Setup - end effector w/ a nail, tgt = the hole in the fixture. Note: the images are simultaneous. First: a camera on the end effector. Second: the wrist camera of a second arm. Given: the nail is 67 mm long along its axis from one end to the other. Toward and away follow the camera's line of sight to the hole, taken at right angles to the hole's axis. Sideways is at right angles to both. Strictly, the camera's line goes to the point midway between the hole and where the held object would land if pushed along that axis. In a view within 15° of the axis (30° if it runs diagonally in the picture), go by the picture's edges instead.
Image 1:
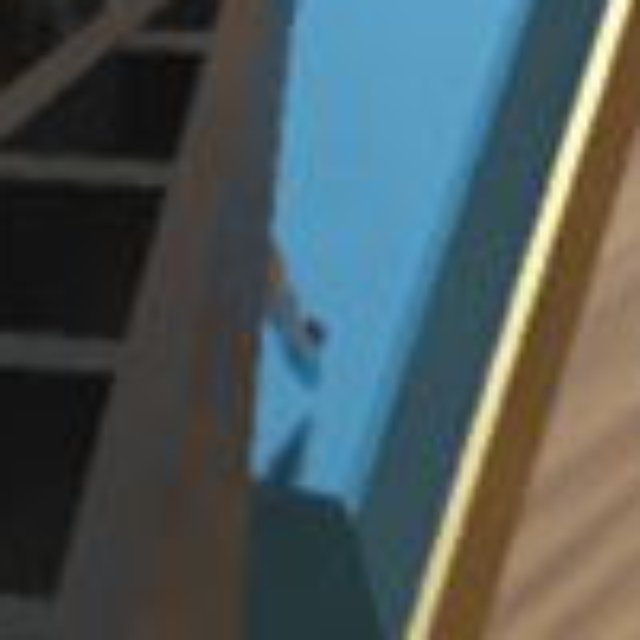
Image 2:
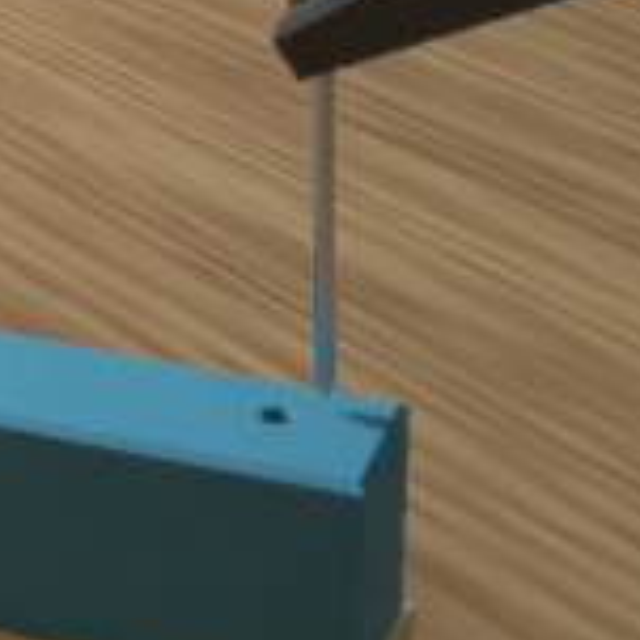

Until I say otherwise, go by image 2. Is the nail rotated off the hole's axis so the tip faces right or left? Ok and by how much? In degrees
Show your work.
Tip at (325, 400)
30 mm back along its center line: (322, 127)
If it were straight, that would be at (332, 115)
The difference has a component of 9.9 px left
At about 11.11 px/mm, that's 9.9 / 11.11 = 0.9 mm
Its rear end leans asin(0.9 / 30) = 2° that way, so its tip points right
Answer: right, 2 deg
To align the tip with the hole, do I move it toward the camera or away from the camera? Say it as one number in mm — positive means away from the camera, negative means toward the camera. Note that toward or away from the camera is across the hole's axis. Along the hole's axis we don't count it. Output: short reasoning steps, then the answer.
Image 2: tip at (325, 400), hole at (276, 415)
Image 1: tip at (314, 391), hole at (299, 337)
Let g be the gap along the axis, d the offset away from image 2's camera, and s the offset to the right in image 2
s ≈ 4.7 mm
In image 2 it looks 1.5 mm out along the axis: 0.85 g + 0.53 d - 0.01 s = 1.5
In image 1 it looks 0.1 mm across the axis (right is positive): 0.97 d - 0.23 s = 0.1
Solving: g = 1.1 mm, d = 1.2 mm
Answer: -1.2
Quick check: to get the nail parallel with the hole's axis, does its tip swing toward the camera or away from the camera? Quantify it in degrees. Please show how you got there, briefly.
Tip at (325, 400)
30 mm back along its center line: (322, 127)
If it were straight, that would be at (332, 115)
The difference has a component of 10.8 px toward the camera
At about 4.6 px/mm, that's 10.8 / 4.6 = 2.3 mm
Its rear end leans asin(2.3 / 30) = 4° that way, so its tip points away from the camera
Answer: toward, 4 deg
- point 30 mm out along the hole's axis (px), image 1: (232, 57)
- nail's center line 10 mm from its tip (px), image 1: (280, 303)
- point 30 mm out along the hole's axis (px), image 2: (280, 131)
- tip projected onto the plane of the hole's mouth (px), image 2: (325, 410)
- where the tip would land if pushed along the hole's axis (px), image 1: (316, 399)
